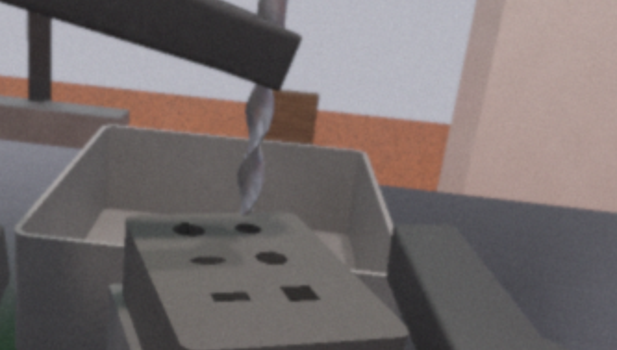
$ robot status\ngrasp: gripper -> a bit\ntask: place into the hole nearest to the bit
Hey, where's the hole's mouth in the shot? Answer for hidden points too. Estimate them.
(248, 228)
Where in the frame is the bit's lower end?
(246, 211)
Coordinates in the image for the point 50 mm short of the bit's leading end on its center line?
(266, 54)
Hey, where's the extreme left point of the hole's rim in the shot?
(234, 227)
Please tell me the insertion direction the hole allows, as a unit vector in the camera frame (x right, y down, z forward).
[-0.08, 0.92, 0.38]
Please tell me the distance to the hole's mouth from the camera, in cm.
25.2 cm
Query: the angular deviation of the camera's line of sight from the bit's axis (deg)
67°
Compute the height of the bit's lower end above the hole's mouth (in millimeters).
6.9 mm
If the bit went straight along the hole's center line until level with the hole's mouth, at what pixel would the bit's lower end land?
(244, 231)
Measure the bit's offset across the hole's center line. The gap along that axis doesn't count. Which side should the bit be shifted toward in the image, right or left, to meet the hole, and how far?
Right, 1.2 mm
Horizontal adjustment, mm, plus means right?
1.2 mm
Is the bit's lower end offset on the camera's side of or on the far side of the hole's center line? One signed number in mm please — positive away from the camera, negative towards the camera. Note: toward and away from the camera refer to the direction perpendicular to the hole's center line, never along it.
-2.6
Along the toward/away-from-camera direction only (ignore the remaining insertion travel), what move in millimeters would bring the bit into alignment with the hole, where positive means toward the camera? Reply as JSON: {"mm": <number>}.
{"mm": -2.6}
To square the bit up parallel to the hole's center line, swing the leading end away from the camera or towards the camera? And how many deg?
Towards, 2°
